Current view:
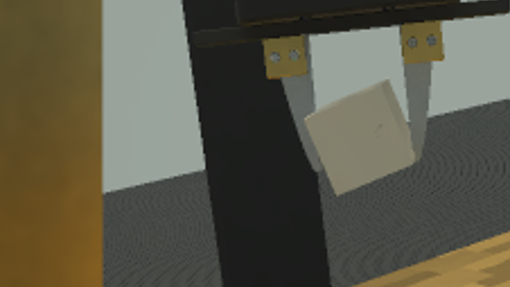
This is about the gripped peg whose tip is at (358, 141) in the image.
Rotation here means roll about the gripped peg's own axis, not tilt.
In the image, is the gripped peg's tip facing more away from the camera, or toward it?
toward

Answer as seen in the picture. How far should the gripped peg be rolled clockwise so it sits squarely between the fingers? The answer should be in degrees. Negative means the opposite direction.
17

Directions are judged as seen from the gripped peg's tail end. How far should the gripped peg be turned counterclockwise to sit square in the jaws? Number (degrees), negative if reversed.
17
